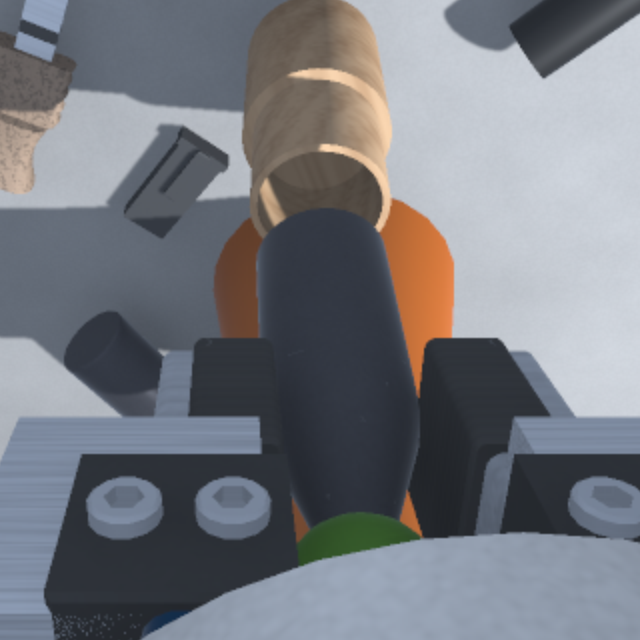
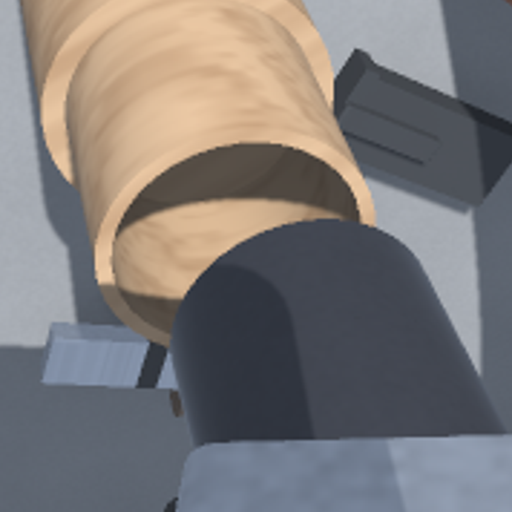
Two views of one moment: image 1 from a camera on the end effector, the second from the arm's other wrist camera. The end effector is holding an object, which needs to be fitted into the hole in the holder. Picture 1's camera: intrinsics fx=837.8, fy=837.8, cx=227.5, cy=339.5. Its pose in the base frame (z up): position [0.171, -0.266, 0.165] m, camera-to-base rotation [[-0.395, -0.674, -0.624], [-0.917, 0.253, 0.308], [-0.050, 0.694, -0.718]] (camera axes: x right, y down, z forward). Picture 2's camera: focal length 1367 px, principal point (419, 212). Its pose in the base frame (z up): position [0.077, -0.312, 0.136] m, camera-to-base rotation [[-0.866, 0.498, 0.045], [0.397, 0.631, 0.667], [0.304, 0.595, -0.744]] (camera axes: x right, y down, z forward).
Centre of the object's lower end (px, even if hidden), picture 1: (320, 259)
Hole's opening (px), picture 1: (319, 205)
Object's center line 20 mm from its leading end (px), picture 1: (332, 350)
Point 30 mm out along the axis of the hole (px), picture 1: (325, 334)
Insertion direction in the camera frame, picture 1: [0.05, -0.69, 0.72]
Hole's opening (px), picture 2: (239, 247)
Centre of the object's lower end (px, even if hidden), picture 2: (302, 325)
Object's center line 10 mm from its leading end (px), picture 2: (337, 415)
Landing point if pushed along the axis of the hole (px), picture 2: (271, 239)
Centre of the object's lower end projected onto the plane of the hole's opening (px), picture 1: (318, 219)
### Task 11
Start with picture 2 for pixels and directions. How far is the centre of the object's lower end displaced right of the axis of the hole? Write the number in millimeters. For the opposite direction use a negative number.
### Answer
2.6
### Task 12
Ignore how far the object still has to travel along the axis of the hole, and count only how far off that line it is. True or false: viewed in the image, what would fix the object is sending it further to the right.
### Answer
False
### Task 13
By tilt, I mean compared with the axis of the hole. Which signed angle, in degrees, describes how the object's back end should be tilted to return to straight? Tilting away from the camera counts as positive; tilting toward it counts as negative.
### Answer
+3°
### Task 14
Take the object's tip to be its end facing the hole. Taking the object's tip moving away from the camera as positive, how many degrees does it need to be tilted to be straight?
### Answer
-3°
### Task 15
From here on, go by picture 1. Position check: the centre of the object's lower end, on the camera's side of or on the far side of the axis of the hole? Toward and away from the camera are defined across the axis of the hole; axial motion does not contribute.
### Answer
Far side
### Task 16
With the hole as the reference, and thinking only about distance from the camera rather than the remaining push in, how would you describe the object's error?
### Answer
Further from the camera than the target
